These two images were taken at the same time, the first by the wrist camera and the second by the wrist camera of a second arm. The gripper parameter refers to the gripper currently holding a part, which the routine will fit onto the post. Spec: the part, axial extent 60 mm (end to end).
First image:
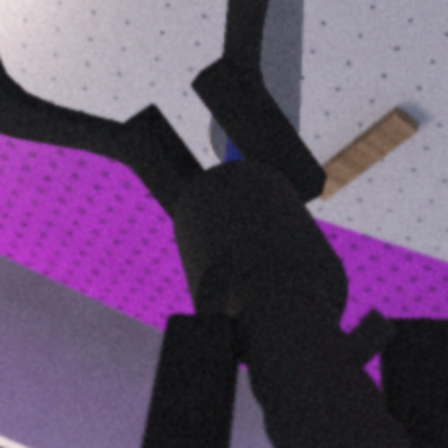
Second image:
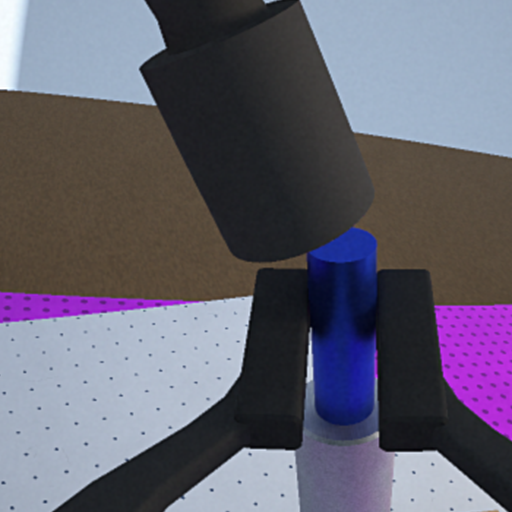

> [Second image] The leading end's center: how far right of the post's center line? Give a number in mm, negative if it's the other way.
-5.0
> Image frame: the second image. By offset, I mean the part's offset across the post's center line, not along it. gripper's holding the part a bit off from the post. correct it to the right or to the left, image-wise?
to the right
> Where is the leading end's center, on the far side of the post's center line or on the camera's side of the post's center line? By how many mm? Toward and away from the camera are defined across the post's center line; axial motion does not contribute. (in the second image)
Camera's side, 5.8 mm
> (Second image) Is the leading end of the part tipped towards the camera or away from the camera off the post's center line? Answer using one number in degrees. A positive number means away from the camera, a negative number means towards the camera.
-1
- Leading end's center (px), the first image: (237, 220)
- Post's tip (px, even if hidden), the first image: (240, 233)
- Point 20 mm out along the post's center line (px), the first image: (230, 317)
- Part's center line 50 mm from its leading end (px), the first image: (329, 426)
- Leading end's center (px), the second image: (301, 217)
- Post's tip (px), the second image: (341, 243)
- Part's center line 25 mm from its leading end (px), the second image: (216, 27)
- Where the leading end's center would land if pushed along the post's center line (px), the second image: (304, 268)
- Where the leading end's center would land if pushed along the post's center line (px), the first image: (241, 193)
